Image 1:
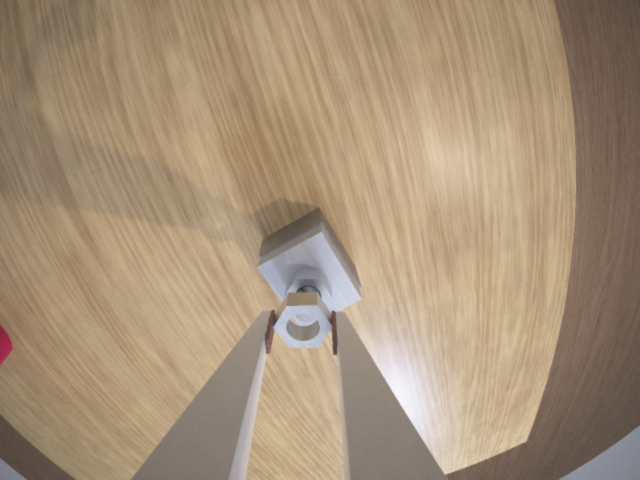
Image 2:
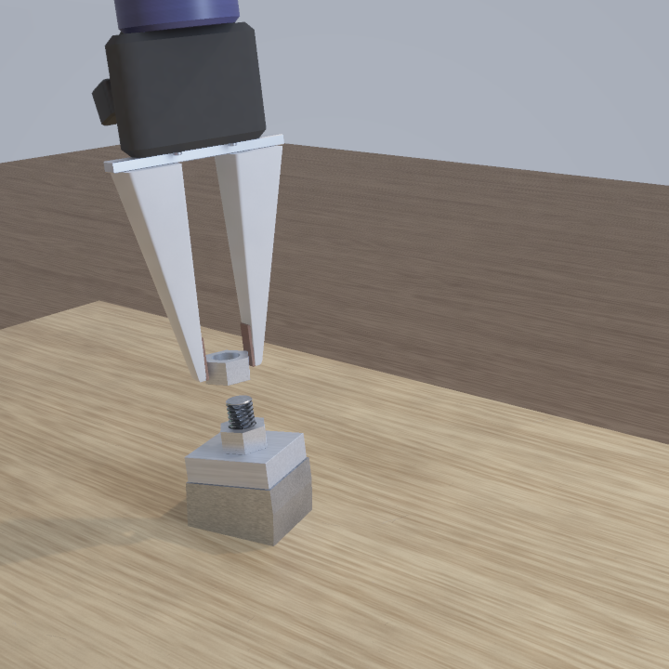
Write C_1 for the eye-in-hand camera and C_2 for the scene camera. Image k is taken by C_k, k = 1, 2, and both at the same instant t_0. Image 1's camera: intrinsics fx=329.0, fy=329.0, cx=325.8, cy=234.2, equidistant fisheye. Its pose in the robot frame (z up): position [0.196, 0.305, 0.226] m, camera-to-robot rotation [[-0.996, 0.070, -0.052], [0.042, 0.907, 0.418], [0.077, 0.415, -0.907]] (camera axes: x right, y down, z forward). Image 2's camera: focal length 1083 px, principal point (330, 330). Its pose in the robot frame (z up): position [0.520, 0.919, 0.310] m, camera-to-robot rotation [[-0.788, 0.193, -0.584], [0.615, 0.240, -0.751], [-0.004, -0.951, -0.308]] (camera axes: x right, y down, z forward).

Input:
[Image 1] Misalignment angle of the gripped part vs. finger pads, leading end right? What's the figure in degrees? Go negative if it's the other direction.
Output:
-2
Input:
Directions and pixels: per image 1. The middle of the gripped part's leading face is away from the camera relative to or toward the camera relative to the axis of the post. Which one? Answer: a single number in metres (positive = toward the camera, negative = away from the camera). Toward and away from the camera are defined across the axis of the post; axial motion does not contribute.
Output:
0.0061
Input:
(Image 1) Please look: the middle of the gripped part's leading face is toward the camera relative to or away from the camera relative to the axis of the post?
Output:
Toward
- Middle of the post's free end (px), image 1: (307, 311)
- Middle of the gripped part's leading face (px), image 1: (303, 313)
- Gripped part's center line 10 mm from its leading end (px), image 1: (303, 323)
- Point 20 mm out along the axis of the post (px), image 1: (306, 331)
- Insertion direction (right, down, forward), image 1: [-0.02, -0.32, 0.95]
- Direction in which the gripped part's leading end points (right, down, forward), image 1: [-0.05, -0.32, 0.95]
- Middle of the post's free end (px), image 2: (238, 399)
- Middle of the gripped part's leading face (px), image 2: (228, 378)
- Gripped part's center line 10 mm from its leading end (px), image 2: (226, 362)
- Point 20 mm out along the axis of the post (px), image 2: (234, 366)
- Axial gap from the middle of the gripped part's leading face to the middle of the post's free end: 0.0120 m
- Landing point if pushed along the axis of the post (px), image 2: (231, 398)
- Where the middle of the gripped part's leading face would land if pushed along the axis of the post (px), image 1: (304, 301)
